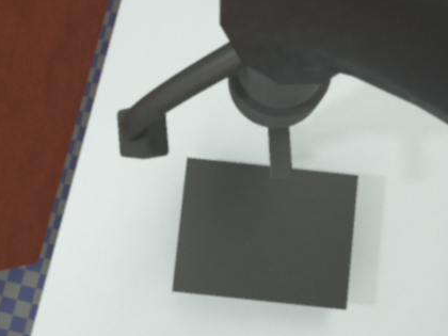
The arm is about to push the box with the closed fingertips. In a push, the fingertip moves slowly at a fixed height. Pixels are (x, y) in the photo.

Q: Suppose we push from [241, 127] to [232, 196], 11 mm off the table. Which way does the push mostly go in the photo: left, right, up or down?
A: down

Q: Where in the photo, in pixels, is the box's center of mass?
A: [264, 232]

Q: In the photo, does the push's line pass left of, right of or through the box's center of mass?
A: Left of it

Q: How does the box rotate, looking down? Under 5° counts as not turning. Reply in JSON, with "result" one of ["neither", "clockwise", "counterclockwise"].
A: {"result": "counterclockwise"}
